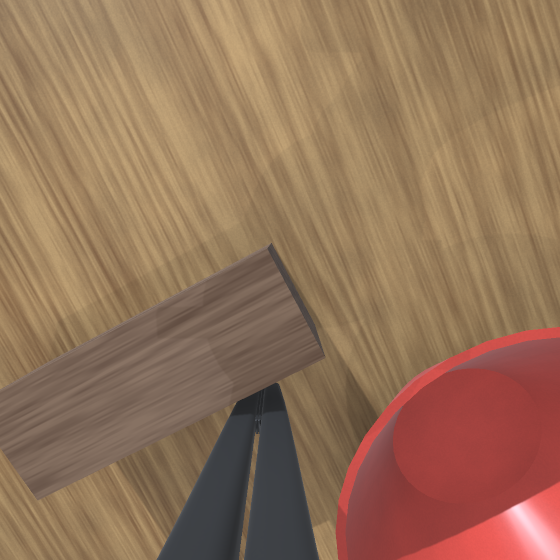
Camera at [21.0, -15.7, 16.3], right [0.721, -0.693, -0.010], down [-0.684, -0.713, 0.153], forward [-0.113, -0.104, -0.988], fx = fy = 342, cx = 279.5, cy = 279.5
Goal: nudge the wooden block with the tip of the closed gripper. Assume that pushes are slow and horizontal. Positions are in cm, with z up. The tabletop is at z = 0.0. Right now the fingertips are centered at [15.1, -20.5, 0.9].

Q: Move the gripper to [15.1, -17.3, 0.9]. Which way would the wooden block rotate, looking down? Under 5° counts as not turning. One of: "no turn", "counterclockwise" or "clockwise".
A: counterclockwise

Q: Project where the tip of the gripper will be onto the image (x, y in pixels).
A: [215, 339]

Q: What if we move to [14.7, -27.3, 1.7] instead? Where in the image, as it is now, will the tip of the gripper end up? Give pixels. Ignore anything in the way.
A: [356, 495]

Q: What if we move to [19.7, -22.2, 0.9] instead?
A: [359, 348]

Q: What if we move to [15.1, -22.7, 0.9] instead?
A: [293, 416]
